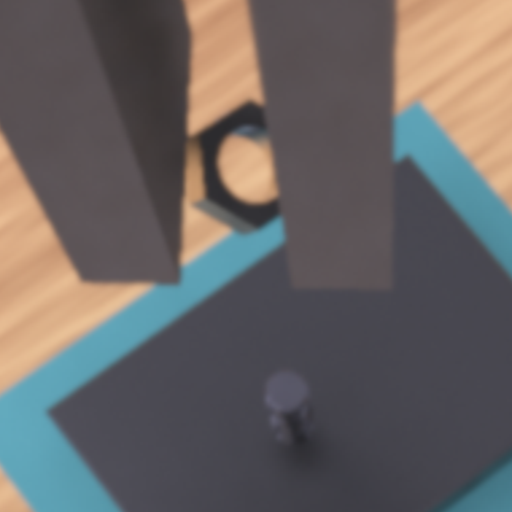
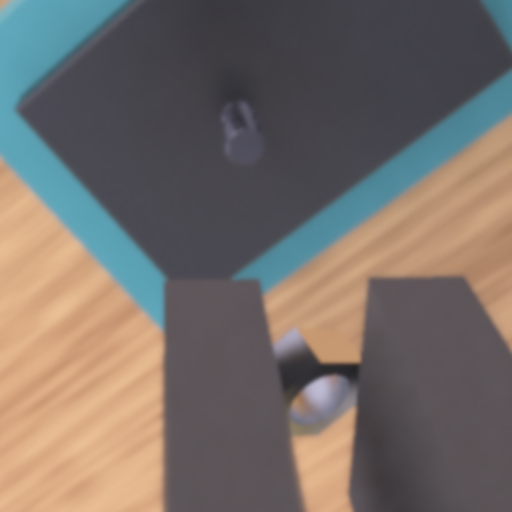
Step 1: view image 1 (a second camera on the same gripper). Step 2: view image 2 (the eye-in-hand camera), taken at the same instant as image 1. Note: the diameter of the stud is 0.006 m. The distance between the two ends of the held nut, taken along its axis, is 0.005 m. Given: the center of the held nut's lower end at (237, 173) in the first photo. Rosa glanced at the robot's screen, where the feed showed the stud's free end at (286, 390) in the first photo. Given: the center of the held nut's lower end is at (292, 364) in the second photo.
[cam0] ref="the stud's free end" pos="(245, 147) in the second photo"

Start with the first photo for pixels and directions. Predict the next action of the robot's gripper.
Swing the held nut's back end 19° to the left and 23° away from the viewer, pivoting on its leading end. Shift the held nut 1.6 mm away from the viewer. Then push it straight on.
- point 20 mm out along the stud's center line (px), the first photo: (275, 338)
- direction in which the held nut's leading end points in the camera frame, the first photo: [-0.42, -0.12, 0.90]
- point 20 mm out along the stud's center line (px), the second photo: (255, 191)
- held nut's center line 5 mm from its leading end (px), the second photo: (318, 399)
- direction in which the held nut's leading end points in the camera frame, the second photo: [-0.42, -0.68, 0.60]
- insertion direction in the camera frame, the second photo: [-0.01, -0.51, 0.86]
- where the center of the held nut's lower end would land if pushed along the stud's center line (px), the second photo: (245, 158)
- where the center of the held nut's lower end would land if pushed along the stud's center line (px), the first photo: (286, 402)
